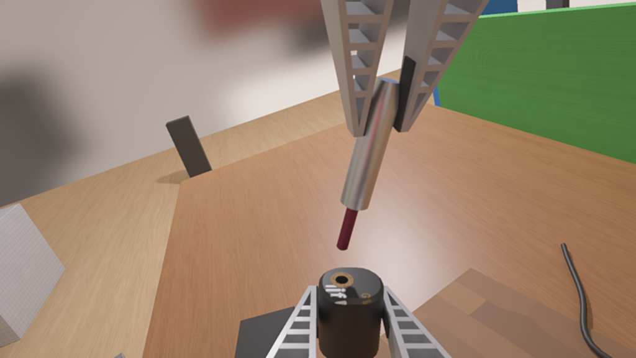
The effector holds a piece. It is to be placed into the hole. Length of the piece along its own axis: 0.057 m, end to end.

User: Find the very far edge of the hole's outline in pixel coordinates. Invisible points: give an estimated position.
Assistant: [341, 275]
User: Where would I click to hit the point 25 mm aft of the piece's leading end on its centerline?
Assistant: [359, 183]
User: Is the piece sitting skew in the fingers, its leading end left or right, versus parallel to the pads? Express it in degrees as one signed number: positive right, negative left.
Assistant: -10
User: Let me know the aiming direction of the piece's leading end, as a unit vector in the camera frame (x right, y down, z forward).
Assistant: [-0.20, 0.88, 0.43]
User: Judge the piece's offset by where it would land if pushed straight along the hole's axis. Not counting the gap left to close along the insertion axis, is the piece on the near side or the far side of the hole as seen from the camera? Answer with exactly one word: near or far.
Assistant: far
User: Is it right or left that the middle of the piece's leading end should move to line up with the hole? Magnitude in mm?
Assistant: 0.4 mm right
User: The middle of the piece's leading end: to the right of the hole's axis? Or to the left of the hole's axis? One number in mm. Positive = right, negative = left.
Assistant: -0.4
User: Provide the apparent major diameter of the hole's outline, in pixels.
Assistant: 13
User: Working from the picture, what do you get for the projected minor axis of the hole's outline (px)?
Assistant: 9
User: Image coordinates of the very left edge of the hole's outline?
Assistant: [335, 279]
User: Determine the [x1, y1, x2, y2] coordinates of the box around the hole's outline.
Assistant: [335, 275, 348, 284]
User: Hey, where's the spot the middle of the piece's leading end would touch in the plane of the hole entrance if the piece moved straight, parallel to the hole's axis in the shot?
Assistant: [341, 266]
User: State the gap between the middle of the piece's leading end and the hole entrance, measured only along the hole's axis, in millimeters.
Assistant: 7.4
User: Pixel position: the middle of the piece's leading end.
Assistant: [341, 248]
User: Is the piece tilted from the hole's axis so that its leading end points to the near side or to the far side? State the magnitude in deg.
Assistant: 0°
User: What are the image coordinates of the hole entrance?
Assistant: [341, 279]
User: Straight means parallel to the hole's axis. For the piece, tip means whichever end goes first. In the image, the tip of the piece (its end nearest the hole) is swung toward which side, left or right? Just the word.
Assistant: left
